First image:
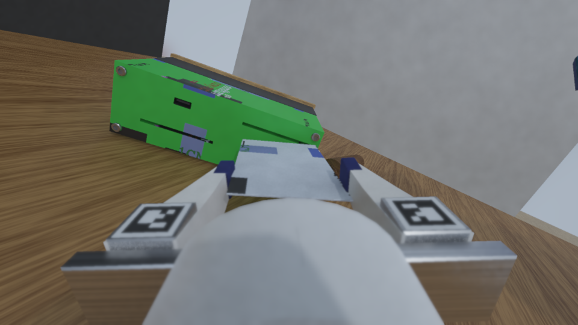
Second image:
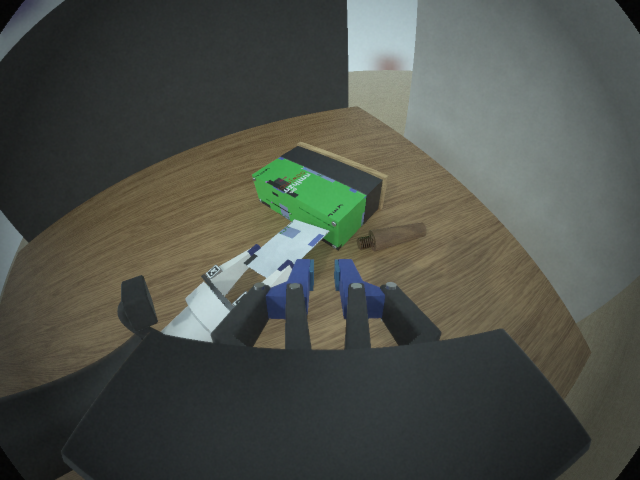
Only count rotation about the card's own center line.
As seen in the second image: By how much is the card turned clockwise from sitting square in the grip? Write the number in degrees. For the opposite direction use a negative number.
8
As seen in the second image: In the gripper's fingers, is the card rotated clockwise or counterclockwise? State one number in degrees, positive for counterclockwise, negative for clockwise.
-8
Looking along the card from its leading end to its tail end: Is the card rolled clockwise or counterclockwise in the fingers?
counterclockwise
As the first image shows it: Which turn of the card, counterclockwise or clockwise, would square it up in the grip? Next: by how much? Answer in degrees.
counterclockwise, 8 deg
